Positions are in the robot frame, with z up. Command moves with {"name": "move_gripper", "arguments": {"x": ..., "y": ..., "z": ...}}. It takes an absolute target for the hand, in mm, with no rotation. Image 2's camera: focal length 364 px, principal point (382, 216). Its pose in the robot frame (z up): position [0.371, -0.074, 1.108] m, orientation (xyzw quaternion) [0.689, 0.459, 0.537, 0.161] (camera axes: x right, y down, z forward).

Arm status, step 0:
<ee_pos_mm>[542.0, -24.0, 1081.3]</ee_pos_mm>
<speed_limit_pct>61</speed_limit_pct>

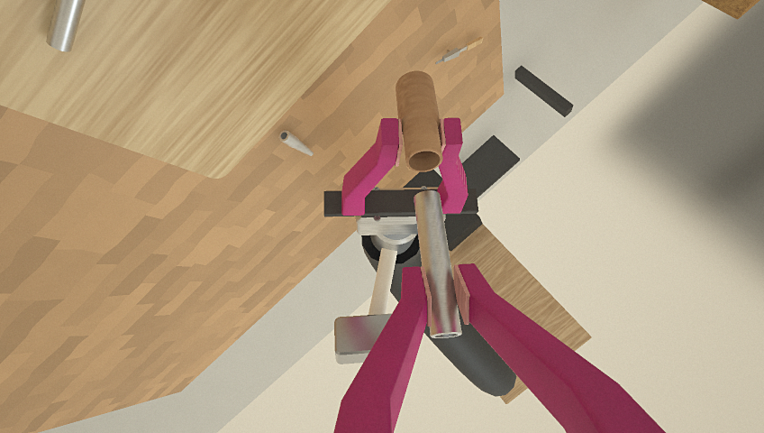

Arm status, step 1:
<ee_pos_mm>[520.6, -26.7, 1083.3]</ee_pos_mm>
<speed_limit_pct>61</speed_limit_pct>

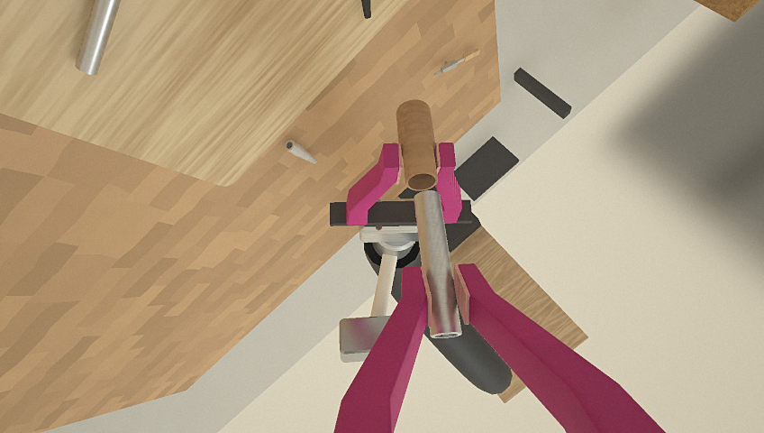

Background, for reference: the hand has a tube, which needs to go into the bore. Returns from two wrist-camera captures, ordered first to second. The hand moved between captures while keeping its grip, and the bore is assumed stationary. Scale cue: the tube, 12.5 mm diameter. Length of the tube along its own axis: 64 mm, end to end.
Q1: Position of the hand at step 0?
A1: [542.0, -24.0, 1081.3]
